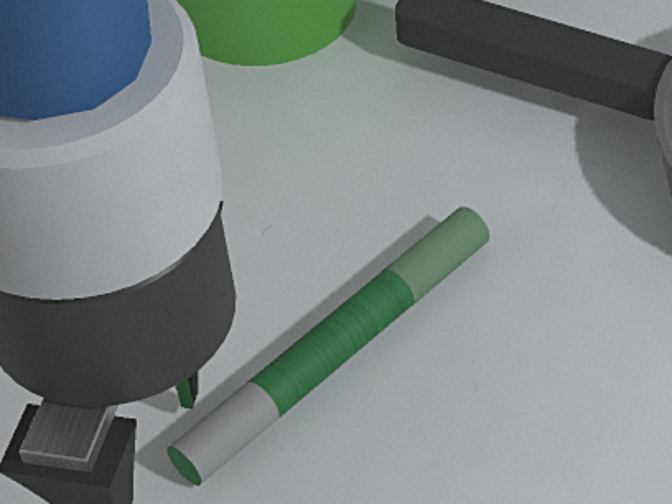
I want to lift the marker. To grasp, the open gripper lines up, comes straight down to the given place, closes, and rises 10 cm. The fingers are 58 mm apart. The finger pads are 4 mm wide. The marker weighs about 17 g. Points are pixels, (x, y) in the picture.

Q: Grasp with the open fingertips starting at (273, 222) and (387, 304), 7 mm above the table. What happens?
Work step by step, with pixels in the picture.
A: Way in: a finger hits the marker at (383, 292).
Answer: A finger hits the marker on the way in.
